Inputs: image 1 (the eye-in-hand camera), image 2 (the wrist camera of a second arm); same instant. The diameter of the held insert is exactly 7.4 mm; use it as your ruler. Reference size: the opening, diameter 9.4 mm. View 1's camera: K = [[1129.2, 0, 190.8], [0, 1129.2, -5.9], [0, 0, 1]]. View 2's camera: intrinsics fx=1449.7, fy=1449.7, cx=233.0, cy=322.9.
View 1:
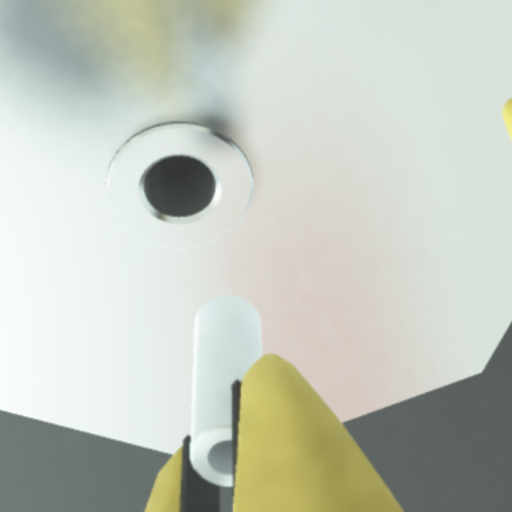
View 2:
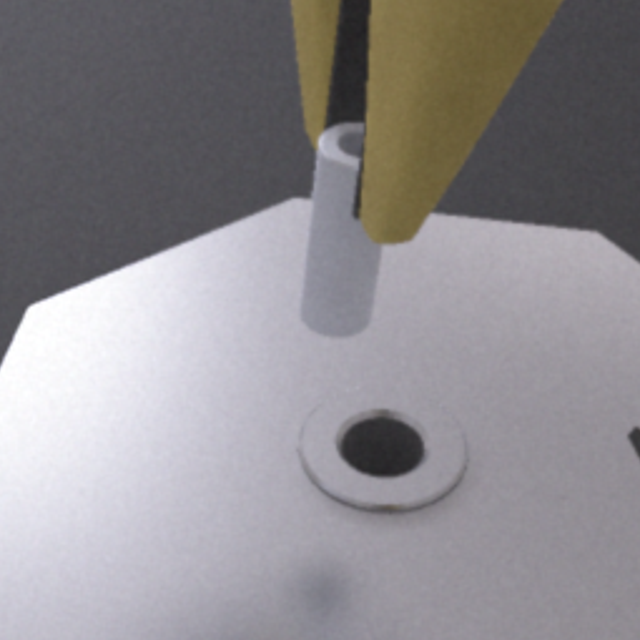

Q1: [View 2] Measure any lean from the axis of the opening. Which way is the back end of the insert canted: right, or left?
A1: It's canted right.

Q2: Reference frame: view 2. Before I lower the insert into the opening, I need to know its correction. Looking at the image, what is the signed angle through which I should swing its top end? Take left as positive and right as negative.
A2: 4°

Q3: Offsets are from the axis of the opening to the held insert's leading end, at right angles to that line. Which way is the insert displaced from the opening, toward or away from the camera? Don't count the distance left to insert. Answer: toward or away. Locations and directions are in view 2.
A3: toward

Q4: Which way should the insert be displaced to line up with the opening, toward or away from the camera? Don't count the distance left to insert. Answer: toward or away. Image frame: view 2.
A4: away

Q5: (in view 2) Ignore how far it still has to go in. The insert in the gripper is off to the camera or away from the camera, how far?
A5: To the camera, 3 mm.

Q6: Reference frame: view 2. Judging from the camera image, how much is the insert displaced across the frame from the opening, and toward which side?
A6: 6 mm toward the left

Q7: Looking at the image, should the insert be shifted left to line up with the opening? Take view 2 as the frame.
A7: No

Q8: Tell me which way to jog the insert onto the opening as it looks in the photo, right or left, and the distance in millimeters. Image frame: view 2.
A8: Right, 6 millimeters
